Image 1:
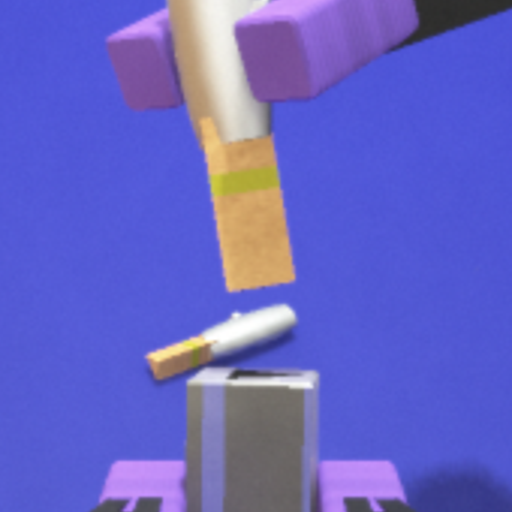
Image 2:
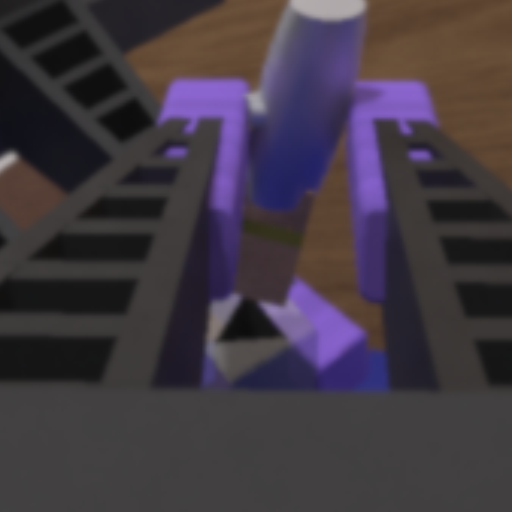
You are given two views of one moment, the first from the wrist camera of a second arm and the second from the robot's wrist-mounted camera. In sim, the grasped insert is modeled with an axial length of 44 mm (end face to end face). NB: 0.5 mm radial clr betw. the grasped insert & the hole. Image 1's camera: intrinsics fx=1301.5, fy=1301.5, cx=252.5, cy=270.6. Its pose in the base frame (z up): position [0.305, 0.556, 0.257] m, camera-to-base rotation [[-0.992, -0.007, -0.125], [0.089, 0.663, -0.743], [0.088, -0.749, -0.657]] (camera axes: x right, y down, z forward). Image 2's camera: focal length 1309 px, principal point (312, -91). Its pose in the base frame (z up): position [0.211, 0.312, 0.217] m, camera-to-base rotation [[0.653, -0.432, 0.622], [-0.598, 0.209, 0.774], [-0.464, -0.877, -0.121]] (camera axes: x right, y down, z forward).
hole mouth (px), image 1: (255, 374)
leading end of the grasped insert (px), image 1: (259, 287)
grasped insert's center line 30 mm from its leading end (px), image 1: (216, 22)
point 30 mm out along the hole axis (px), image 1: (258, 100)
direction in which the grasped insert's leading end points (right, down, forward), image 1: [0.16, 0.99, -0.03]
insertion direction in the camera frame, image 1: [-0.01, 1.00, 0.04]
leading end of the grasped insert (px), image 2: (258, 287)
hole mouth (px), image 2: (249, 322)
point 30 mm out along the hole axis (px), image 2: (245, 157)
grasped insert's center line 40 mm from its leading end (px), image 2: (321, 31)
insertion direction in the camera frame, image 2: [-0.01, 0.81, 0.58]
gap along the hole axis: 9.5 mm
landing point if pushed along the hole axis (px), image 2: (259, 335)
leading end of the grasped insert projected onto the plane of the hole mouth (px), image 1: (257, 372)

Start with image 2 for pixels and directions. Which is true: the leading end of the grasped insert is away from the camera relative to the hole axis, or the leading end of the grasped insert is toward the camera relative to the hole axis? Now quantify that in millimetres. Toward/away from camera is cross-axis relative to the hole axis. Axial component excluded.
toward, 2.0 mm

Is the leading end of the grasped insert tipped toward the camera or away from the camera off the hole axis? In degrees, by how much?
toward, 3°

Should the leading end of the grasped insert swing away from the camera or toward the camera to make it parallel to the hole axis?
away

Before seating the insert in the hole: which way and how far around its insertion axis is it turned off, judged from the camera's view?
clockwise 16°
